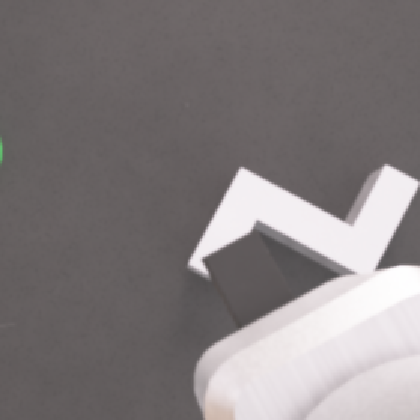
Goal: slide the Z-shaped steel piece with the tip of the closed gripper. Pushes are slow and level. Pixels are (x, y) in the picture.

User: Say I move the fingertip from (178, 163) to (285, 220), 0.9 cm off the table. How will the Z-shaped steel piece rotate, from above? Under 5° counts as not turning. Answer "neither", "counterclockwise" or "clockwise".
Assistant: neither
